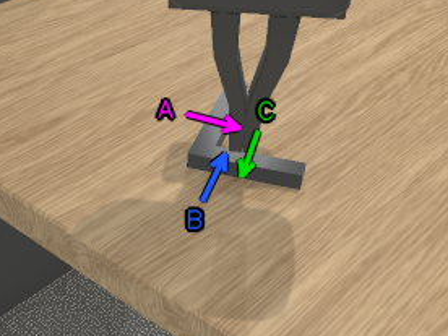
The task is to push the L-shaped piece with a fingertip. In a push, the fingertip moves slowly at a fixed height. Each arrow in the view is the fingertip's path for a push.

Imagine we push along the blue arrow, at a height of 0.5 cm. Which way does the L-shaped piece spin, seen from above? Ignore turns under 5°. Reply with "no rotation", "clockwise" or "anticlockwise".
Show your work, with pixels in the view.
The push goes from (203, 199) to (224, 155).
In the view, it goes mostly up.
The center of mass is at (231, 137).
The push's line passes through the center of mass.
Pushing up, through the center of mass, slides it with almost no turn.
Answer: no rotation
